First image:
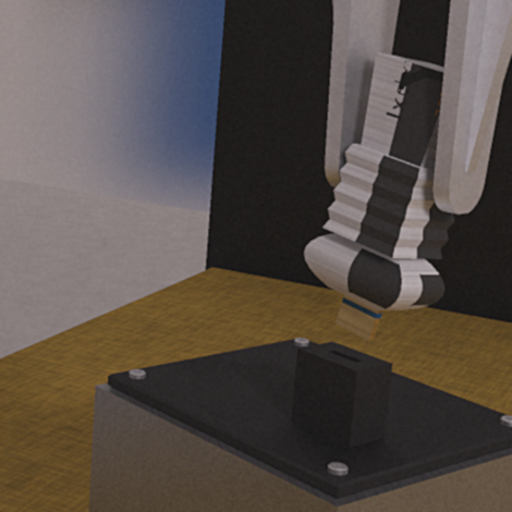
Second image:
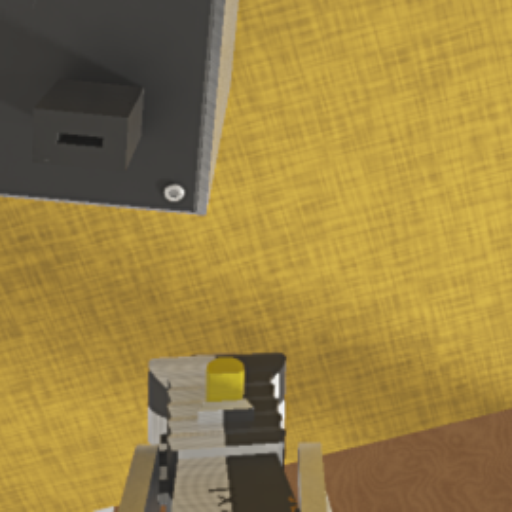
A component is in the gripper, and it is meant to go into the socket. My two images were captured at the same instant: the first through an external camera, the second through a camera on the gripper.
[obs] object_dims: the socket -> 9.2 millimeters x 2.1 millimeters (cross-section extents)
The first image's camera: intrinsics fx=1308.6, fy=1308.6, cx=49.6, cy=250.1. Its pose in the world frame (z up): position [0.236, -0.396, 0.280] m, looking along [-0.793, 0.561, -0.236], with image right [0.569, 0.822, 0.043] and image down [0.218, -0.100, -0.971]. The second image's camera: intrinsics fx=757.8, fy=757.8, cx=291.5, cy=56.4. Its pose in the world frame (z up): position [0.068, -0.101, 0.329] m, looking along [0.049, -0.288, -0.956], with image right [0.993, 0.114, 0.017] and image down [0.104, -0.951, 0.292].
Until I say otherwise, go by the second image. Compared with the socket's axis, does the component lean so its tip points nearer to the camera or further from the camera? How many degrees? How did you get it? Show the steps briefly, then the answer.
Tip at (213, 356)
30 mm back along its center line: (223, 463)
If it were straight, that would be at (197, 485)
The difference has a component of 26.0 px nearer to the camera
At about 5.22 px/mm, that's 26.0 / 5.22 = 5.0 mm
Its back end leans asin(5.0 / 30) = 10° that way, so its tip points further from the camera
Answer: Further, 10°
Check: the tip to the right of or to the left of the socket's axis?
Right
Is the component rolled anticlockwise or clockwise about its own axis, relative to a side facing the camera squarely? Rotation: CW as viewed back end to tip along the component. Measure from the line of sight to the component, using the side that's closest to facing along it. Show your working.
Across its tip, its midline runs from (191, 358) to (234, 355)
Square to the camera, that would run from (191, 360) to (234, 353)
So it's rolled about 7° clockwise
Answer: Clockwise
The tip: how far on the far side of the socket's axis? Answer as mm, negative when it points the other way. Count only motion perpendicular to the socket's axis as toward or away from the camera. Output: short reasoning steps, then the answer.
The second image: tip at (213, 356), socket at (79, 140)
The first image: tip at (354, 332), socket at (344, 355)
Let g be the gap along the axis, d the offset away from the second image's camera, and s the offset to the right in the second image
s ≈ 38.0 mm
In the second image it looks 22.9 mm out along the axis: 0.46 g + 0.86 d - 0.23 s = 22.9
In the first image it looks 4.9 mm out along the axis: 0.96 g - 0.18 d - 0.24 s = 4.9
Solving: g = 19.5 mm, d = 26.3 mm
Answer: 26.3
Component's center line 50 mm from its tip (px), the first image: (430, 89)
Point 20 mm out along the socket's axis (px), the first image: (352, 274)
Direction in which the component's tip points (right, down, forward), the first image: [-0.23, 0.94, 0.25]
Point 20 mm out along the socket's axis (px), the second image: (51, 185)
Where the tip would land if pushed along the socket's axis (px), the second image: (220, 297)
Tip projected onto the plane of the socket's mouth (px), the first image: (344, 423)
